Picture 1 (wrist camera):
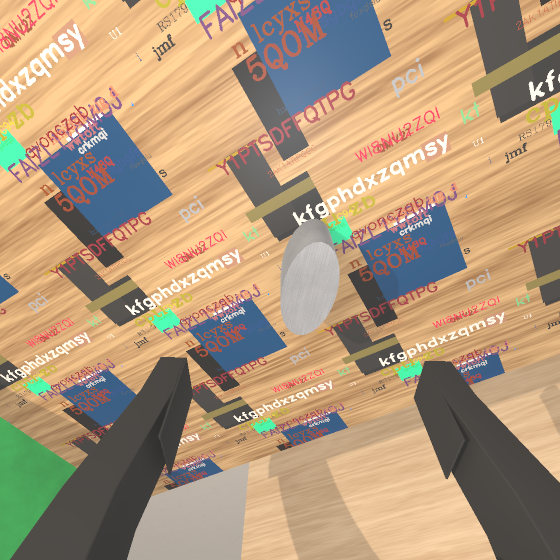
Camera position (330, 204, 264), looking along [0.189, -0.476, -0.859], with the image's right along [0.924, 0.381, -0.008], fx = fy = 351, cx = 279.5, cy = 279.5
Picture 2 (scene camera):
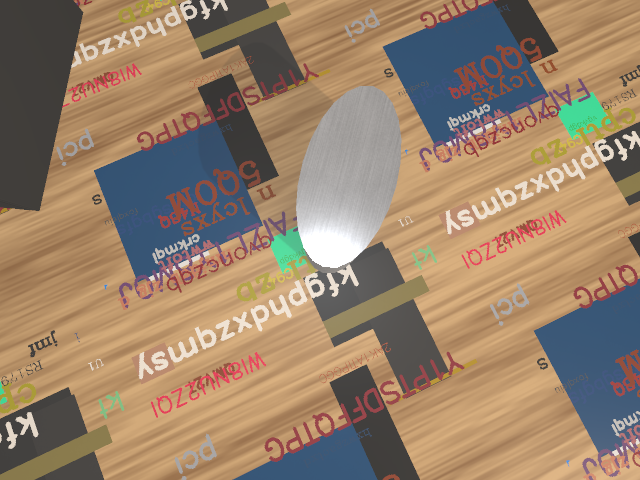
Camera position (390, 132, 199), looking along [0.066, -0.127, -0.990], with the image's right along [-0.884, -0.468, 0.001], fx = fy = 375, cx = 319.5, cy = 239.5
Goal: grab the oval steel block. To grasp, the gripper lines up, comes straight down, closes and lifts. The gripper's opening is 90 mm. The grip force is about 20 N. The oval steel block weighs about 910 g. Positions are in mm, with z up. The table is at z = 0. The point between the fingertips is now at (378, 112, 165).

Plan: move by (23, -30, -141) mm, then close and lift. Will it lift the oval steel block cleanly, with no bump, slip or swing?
Yes.

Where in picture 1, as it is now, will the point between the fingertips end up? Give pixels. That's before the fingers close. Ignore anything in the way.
(306, 277)
